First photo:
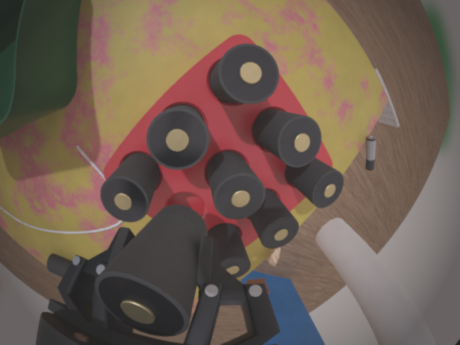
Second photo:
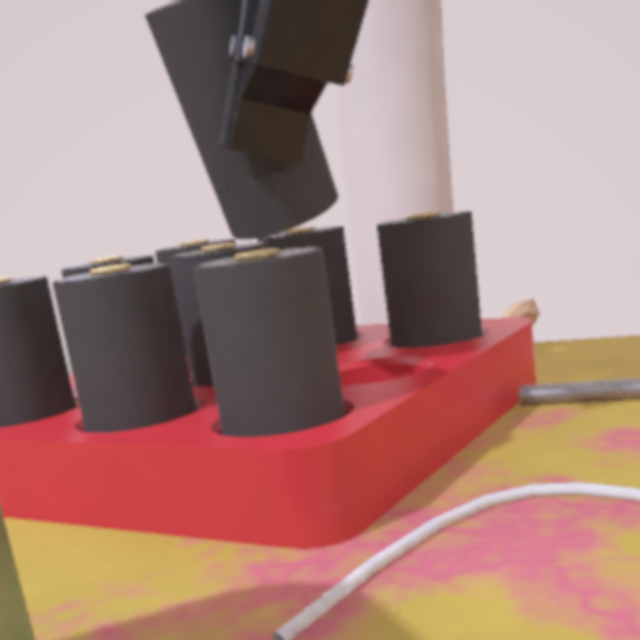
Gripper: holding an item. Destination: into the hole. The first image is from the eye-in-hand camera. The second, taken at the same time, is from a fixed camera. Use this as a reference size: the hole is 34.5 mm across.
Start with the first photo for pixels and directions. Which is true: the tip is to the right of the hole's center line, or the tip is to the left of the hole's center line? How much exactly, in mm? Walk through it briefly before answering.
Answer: Tip at (179, 230), hole at (185, 210)
Gap along the axis ≈ 49.7 mm
Pushed straight in, it lands at (182, 190)
Its miss has a component of 4.1 px to the left
Scale that way ≈ 1.16 px/mm
Offset = 4.1 / 1.16 = 3.5 mm
Answer: left, 3.5 mm
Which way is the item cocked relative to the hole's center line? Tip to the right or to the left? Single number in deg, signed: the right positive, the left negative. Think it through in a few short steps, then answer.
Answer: Tip at (179, 230)
50 mm back along its center line: (149, 289)
If it were straight, that would be at (179, 308)
The difference has a component of 28.0 px to the left
At about 2.62 px/mm, that's 28.0 / 2.62 = 10.7 mm
Its tail end leans asin(10.7 / 50) = 12° that way, so its tip points to the right
Answer: 12
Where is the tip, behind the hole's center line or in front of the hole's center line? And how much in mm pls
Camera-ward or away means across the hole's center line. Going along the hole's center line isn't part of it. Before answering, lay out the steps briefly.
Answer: The first photo: tip at (179, 230), hole at (185, 210)
The second photo: tip at (284, 215), hole at (370, 370)
Let g be the gap along the axis, d the offset away from the first photo's camera, and s the offset to the right in the first photo
s ≈ -3.6 mm
In the first photo it looks 12.1 mm out along the axis: 0.57 g + 0.82 d + 0.02 s = 12.1
In the second photo it looks 47.3 mm out along the axis: 0.98 g + 0.04 d + 0.2 s = 47.3
Solving: g = 49.8 mm, d = -19.8 mm
Answer: in front, 19.8 mm
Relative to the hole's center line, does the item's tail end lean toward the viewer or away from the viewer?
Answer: toward
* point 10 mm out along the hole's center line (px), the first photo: (185, 217)
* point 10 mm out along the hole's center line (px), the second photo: (366, 338)
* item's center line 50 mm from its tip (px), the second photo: (220, 35)
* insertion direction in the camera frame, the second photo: [0.14, 0.95, 0.28]
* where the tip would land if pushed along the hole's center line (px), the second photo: (309, 382)
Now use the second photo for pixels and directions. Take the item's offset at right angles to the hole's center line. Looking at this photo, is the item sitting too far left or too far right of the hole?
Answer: It's sitting too far left.
